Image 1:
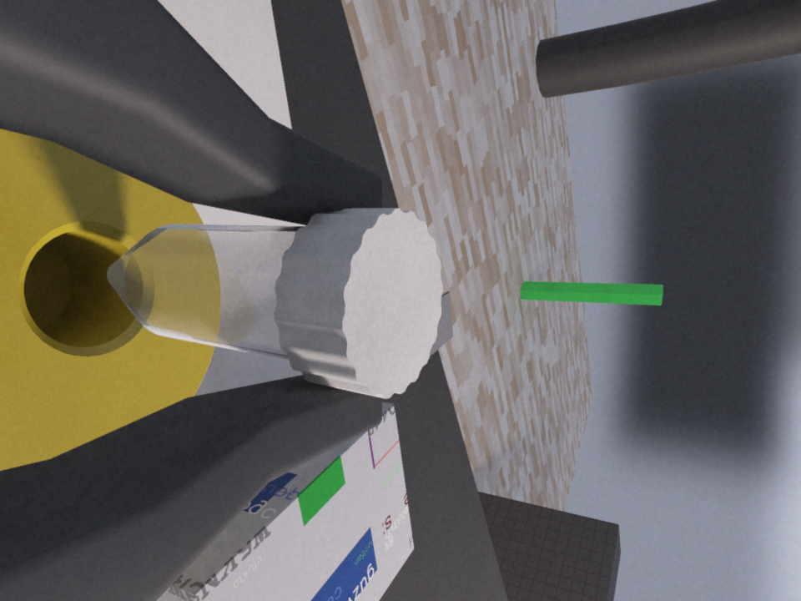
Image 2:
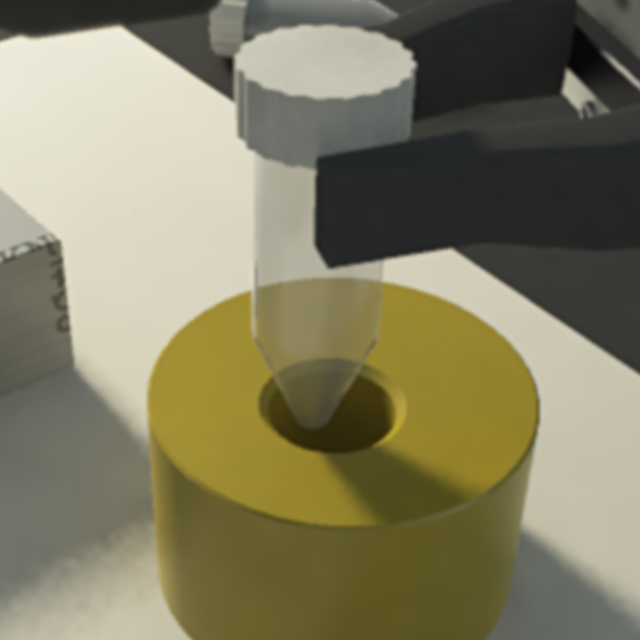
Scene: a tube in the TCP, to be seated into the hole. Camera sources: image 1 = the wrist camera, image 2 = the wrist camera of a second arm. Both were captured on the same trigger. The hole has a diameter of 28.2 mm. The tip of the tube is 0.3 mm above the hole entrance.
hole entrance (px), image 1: (94, 289)
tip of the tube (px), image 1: (119, 274)
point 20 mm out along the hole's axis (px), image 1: (146, 292)
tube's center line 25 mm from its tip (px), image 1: (184, 281)
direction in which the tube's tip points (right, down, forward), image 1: [-0.86, -0.09, 0.51]
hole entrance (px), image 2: (332, 403)
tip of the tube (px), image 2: (312, 419)
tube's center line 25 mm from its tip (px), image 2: (315, 322)
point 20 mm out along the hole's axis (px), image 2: (335, 330)
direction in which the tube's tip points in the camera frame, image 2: [-0.02, 0.80, 0.60]
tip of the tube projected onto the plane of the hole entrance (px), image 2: (312, 420)
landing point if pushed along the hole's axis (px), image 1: (118, 274)
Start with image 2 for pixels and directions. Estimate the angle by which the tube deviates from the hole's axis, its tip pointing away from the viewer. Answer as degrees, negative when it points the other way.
-3
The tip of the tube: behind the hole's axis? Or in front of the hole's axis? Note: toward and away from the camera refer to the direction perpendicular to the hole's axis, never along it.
in front
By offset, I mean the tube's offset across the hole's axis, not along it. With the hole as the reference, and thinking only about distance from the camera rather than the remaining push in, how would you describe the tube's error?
Closer to the camera than the target
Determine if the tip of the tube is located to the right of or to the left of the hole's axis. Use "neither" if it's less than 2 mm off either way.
left
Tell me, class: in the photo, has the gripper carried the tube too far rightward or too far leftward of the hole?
It has carried it too far leftward.
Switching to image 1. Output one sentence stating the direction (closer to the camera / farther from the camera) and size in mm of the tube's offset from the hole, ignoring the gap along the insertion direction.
The tube is 6 mm farther from the camera.
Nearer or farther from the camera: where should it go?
nearer
